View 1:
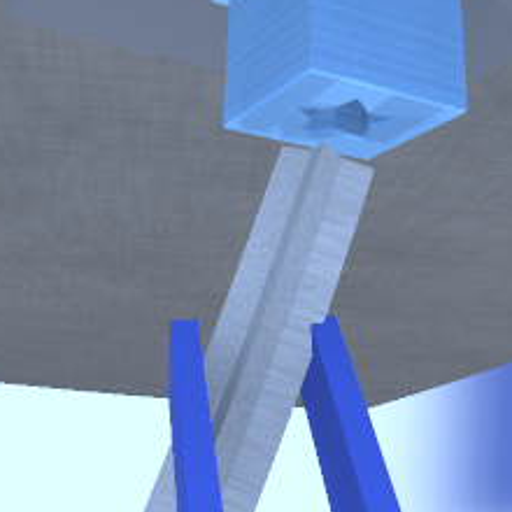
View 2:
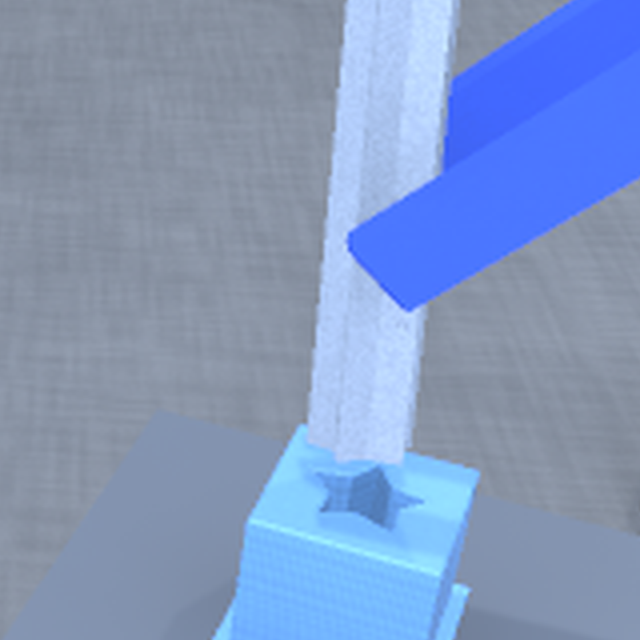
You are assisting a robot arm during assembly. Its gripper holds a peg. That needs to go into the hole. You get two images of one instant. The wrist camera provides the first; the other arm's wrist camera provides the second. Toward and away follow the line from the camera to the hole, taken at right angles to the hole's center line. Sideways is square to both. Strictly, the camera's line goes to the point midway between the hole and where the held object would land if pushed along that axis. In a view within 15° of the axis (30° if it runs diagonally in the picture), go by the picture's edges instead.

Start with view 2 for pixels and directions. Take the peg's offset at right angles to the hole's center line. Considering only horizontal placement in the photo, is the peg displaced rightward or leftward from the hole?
It's displaced leftward.

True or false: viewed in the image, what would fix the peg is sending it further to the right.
True

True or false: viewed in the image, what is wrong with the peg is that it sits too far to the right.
False

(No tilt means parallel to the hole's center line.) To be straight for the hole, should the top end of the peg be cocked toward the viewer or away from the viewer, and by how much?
Toward the viewer, 16°

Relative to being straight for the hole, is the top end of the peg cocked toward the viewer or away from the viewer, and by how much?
Away from the viewer, 16°

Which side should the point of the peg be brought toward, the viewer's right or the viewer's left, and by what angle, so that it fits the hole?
The viewer's left, 5°

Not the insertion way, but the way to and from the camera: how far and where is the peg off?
1.1 mm too far from the camera

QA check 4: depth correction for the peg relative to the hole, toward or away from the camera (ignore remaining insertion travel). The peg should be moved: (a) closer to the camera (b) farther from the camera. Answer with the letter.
a

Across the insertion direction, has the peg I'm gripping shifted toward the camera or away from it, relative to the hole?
It has shifted away from the camera.
